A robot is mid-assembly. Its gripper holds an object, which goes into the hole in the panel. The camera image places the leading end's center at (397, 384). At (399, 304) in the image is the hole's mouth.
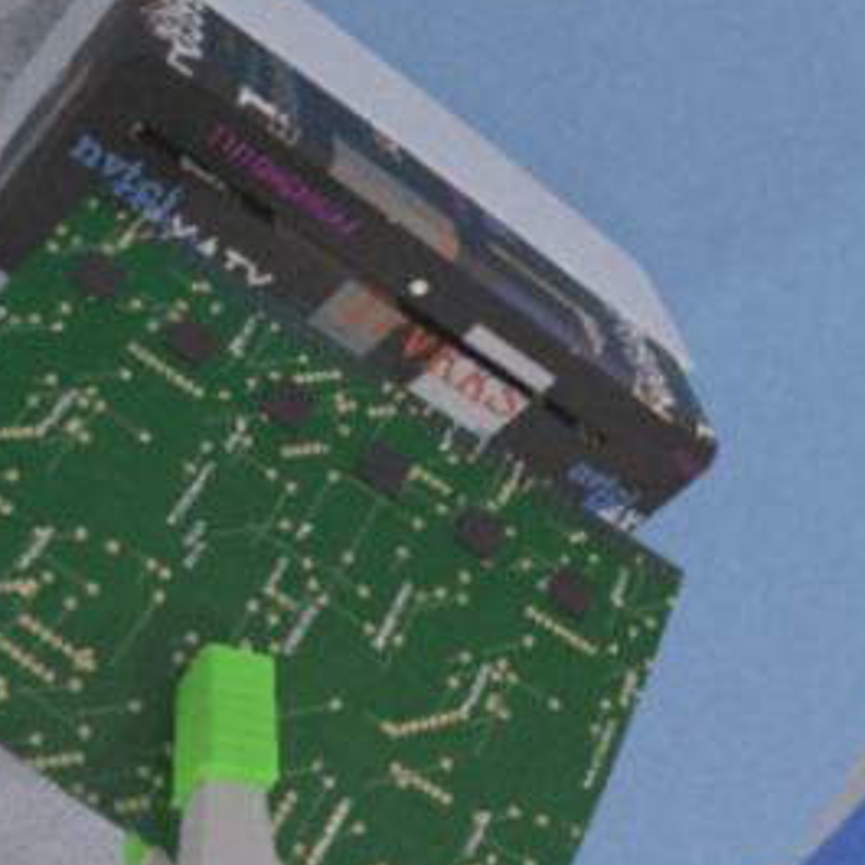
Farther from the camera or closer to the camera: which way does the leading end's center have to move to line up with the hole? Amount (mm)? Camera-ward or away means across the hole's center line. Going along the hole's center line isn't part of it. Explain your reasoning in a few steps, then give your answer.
Leading end at (397, 384), hole at (399, 304)
Gap along the axis ≈ 20.7 mm
Pushed straight in, it lands at (378, 291)
Its miss has a component of 17.5 px closer to the camera
Scale that way ≈ 5.68 px/mm
Offset = 17.5 / 5.68 = 3.1 mm
Answer: farther, 3.1 mm

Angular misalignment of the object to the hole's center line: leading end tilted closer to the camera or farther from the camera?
closer

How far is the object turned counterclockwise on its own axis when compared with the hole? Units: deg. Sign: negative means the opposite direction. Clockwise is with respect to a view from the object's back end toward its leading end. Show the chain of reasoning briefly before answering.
Across its leading end, its midline runs from (115, 196) to (668, 563)
Matched to the hole, that would run from (147, 142) to (607, 589)
So it's rolled about 17° counterclockwise
Answer: +17

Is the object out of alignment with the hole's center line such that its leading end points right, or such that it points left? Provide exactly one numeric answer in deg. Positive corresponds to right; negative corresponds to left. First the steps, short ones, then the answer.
Leading end at (397, 384)
50 mm back along its center line: (196, 708)
If it were straight, that would be at (457, 713)
The difference has a component of 266.1 px left
At about 10.04 px/mm, that's 266.1 / 10.04 = 26.5 mm
Its back end leans asin(26.5 / 50) = 32° that way, so its leading end points right
Answer: +32
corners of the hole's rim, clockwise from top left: (149, 125), (603, 435), (592, 444), (138, 139)
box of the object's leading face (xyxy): [114, 192, 672, 565]
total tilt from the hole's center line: 32°
